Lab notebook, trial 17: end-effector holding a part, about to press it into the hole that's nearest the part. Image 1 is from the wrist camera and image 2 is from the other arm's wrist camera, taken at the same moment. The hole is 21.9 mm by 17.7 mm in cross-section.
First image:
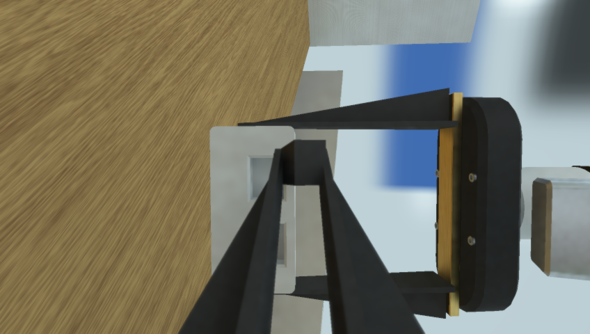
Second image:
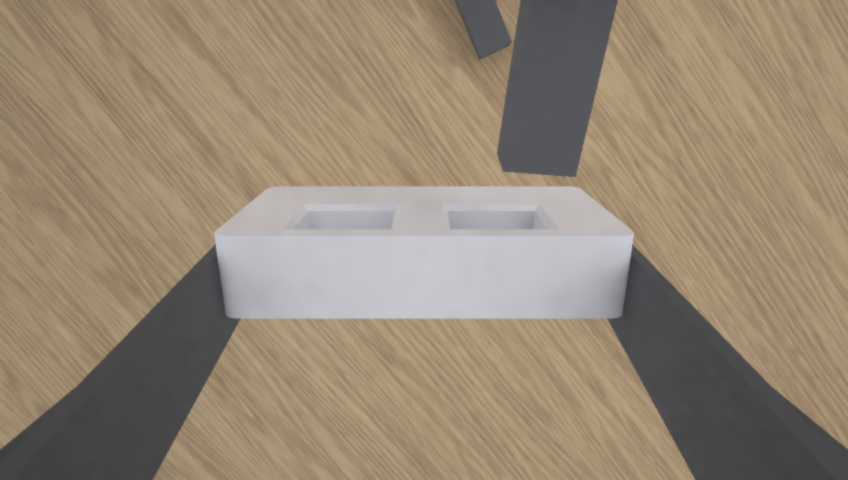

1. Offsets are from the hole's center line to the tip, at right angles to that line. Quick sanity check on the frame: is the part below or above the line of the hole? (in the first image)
Above
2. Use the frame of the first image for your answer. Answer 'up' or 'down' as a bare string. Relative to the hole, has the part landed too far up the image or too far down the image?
up
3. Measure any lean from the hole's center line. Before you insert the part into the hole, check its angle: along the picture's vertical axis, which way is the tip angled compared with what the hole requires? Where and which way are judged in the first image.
Down
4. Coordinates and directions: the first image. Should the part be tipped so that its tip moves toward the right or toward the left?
Its tip should move toward the right.
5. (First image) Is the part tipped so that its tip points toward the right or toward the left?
Its tip points toward the left.
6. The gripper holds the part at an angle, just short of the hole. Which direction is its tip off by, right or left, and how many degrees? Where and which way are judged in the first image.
Left, 10.6 degrees
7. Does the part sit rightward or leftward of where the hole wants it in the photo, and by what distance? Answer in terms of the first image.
Rightward, 9.8 mm
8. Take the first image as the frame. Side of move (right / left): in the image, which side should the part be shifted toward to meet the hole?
Left
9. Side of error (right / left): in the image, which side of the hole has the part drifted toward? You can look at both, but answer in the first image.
Right
